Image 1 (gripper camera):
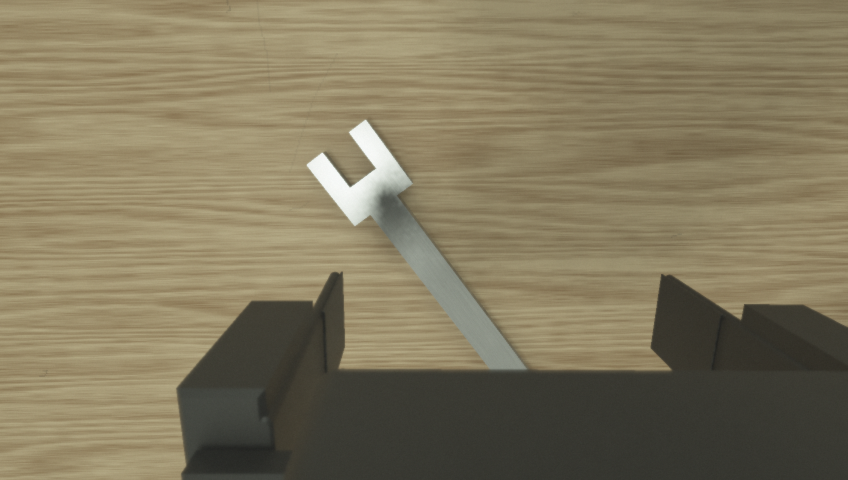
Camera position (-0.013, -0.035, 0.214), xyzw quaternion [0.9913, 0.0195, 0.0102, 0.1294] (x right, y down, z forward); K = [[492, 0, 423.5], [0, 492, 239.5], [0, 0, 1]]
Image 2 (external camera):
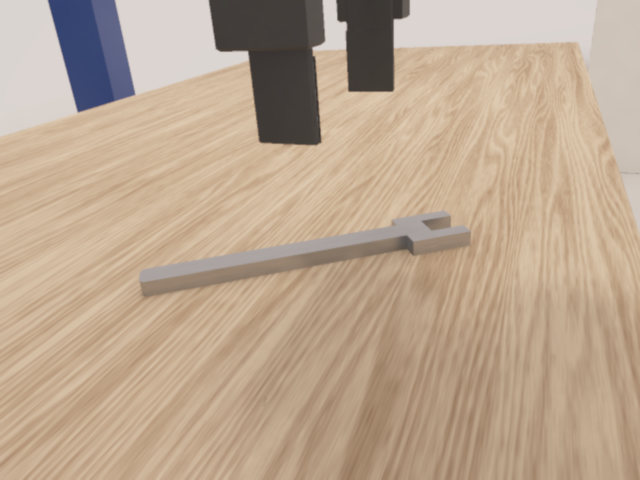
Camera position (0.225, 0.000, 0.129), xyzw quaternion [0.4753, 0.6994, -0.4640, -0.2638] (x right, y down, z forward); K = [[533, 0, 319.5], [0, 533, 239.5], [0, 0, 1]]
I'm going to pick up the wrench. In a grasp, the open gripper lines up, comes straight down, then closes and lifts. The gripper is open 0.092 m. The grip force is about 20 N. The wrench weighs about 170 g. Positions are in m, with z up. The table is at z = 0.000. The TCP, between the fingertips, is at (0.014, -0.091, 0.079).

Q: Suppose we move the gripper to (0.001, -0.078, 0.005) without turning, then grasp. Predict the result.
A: A finger hits the wrench on the way in.

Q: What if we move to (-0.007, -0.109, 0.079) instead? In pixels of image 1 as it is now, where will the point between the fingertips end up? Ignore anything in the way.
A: (426, 362)

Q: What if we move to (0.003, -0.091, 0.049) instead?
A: (456, 275)

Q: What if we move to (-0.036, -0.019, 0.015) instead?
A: (359, 63)

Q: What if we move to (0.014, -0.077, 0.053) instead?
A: (491, 242)

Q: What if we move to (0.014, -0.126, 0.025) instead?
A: (472, 336)

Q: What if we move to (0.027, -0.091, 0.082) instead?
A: (548, 315)

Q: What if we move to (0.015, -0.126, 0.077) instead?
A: (496, 411)
